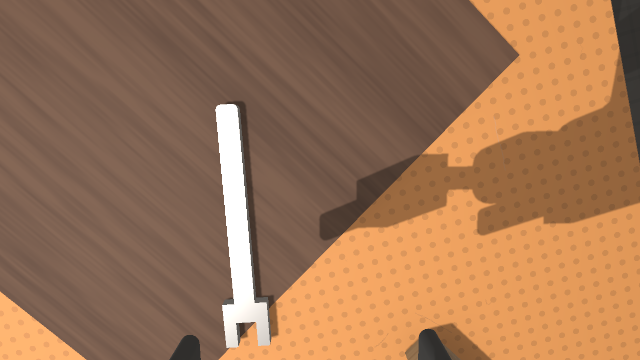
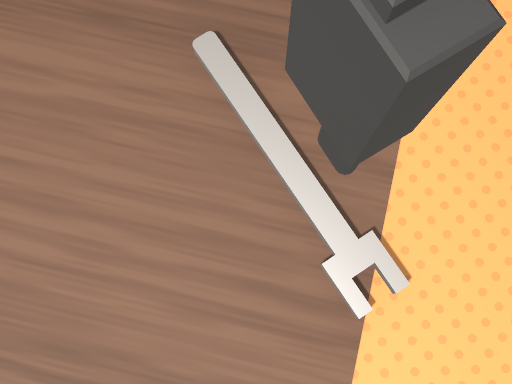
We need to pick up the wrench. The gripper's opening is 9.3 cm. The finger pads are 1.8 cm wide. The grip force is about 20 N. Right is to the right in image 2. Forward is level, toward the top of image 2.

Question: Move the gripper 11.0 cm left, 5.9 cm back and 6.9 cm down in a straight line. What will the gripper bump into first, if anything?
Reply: Nothing
